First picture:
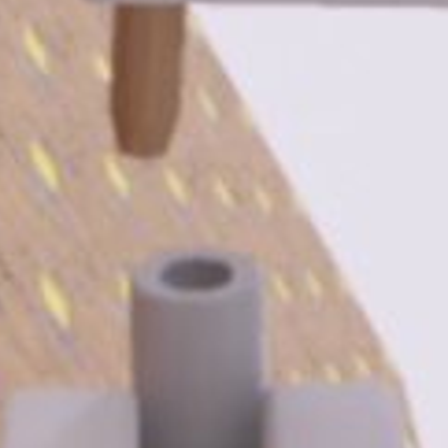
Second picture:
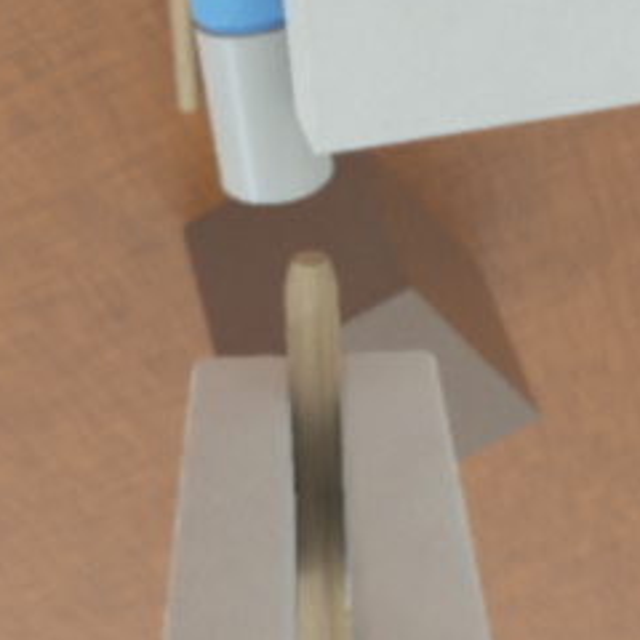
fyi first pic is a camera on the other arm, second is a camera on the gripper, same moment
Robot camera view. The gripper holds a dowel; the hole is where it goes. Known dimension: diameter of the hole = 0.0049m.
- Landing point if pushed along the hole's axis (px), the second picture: (294, 159)
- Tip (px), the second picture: (310, 258)
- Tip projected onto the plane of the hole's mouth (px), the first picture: (147, 287)
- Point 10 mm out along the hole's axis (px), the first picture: (192, 134)
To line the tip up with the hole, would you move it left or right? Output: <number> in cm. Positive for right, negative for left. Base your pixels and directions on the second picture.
-0.2
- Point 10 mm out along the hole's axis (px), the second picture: (295, 283)
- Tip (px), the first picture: (142, 151)
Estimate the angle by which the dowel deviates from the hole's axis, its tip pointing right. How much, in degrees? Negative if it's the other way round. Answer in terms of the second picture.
6
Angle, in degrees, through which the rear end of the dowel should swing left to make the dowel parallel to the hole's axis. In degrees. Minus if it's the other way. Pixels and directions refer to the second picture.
-6
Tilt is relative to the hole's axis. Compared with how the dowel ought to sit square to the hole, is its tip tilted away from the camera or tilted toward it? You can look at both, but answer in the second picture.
Away from the camera
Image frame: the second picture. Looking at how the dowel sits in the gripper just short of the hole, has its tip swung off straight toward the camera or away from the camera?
Its tip has swung 5° away from the camera.
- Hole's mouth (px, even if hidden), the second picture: (278, 179)
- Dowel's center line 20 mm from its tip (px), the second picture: (317, 458)
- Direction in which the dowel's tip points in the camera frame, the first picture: [-0.05, 0.96, 0.27]
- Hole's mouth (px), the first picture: (196, 273)
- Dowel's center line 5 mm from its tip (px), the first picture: (146, 76)
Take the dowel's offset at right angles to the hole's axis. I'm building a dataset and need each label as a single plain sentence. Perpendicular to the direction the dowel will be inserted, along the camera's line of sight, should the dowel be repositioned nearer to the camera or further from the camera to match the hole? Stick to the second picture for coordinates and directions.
It should be repositioned nearer to the camera.
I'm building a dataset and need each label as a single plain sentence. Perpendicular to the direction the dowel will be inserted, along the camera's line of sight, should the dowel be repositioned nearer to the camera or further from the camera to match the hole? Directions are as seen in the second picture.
It should be repositioned nearer to the camera.
